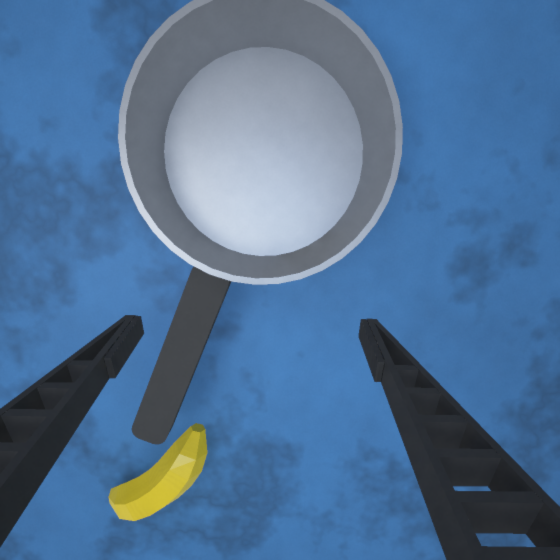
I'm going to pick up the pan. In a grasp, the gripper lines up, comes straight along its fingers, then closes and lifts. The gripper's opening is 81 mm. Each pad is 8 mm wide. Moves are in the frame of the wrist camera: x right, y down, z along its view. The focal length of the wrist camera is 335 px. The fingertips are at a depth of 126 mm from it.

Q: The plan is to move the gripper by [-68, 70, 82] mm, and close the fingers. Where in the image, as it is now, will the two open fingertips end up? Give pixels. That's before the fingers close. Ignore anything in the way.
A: [87, 418] and [218, 420]

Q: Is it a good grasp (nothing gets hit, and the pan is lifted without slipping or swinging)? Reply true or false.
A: false

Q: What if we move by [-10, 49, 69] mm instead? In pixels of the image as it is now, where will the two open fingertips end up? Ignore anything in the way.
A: [174, 392] and [314, 394]

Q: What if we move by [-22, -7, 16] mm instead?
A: [106, 302] and [298, 305]

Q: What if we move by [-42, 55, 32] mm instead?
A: [81, 431] and [253, 433]

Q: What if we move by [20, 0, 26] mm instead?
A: [209, 316] and [389, 319]

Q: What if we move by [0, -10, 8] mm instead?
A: [151, 297] and [354, 300]

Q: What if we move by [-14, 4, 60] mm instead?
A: [162, 317] and [309, 319]

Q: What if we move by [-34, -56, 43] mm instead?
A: [109, 201] and [270, 204]

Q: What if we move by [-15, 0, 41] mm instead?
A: [147, 313] and [310, 315]
